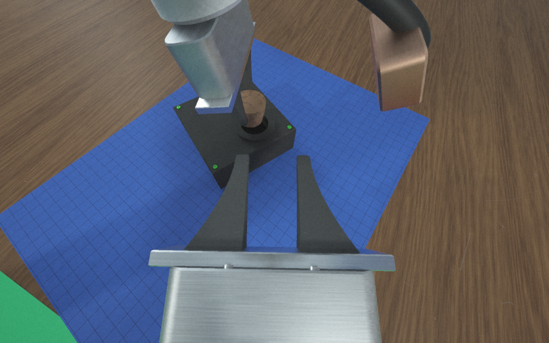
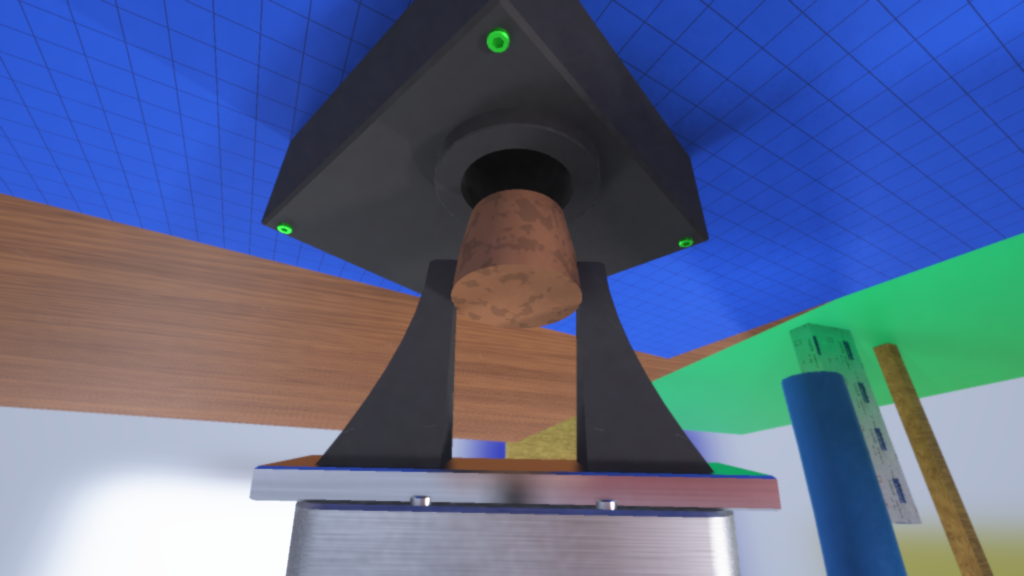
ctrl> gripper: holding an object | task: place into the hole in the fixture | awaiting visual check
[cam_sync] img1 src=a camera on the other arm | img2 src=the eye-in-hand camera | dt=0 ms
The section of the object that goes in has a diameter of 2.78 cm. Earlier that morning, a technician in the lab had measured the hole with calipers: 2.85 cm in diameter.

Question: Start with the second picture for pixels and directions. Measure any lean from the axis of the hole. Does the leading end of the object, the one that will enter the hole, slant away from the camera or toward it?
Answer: away
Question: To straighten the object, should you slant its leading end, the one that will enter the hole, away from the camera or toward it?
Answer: toward
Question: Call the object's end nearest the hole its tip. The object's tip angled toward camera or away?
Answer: away
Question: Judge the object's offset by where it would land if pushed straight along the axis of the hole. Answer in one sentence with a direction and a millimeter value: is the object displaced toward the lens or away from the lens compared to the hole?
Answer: It is displaced 3.6 mm away from the lens.
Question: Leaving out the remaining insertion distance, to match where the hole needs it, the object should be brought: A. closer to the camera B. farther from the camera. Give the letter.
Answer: A
